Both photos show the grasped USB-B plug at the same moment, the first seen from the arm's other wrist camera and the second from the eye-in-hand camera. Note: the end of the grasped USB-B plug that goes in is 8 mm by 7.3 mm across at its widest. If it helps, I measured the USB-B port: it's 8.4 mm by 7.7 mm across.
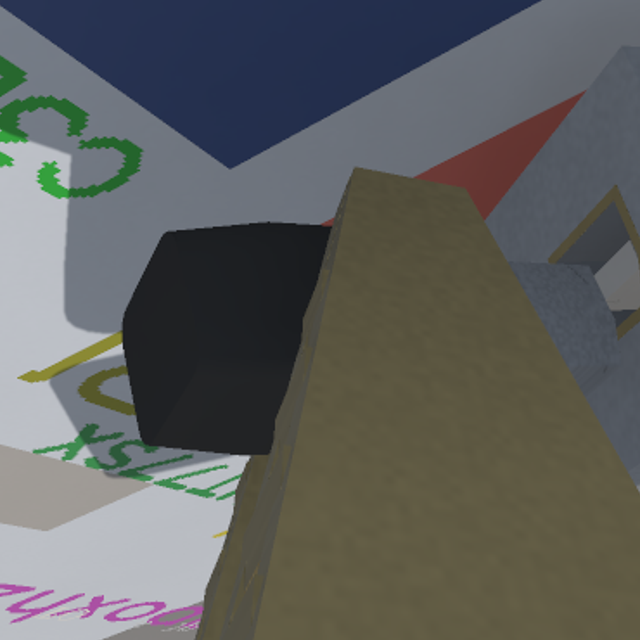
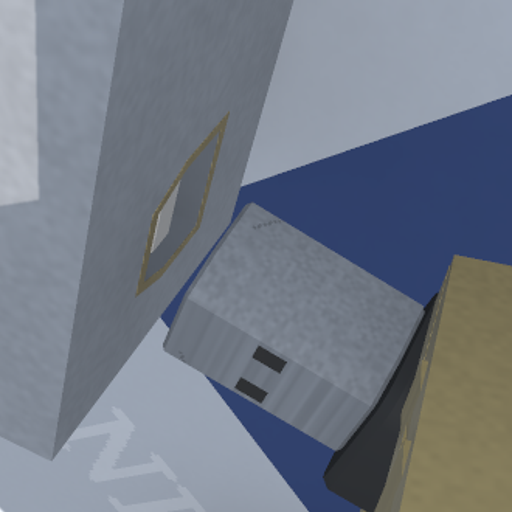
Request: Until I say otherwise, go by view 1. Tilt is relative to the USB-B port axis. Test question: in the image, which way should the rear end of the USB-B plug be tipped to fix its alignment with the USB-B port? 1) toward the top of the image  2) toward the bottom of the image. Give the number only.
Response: 2
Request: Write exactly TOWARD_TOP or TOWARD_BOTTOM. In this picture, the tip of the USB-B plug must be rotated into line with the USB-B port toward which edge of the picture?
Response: TOWARD_TOP
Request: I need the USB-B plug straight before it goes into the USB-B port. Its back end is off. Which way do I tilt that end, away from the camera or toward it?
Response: Away from the camera.
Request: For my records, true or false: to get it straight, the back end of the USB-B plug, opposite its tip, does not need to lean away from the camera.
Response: False
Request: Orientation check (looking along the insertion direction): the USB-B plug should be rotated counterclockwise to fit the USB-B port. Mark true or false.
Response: False
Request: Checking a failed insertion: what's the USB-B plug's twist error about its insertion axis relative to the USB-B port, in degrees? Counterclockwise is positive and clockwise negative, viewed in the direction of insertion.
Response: 5°
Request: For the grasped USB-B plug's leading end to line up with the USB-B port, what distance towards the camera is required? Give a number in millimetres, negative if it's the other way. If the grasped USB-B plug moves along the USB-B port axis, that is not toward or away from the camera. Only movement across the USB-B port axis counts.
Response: -1.7
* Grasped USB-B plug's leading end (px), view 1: [578, 342]
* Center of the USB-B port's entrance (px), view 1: [602, 277]
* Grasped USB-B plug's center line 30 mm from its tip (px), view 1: [169, 339]
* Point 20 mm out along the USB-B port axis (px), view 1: [350, 286]
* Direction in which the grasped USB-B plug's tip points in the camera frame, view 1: [0.87, 0.04, 0.49]
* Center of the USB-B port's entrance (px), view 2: [180, 212]
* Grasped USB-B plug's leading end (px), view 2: [201, 280]
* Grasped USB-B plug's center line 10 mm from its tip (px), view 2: [350, 368]
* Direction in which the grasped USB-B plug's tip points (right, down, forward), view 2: [-0.85, -0.51, -0.12]
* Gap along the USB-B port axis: 3.7 mm
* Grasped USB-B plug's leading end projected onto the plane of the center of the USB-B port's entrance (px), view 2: [144, 252]
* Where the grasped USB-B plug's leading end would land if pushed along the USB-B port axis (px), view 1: [621, 339]
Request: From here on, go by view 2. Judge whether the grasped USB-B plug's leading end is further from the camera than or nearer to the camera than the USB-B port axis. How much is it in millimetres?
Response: Nearer, 3.7 mm
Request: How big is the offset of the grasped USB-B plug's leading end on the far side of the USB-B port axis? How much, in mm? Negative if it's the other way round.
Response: -3.7
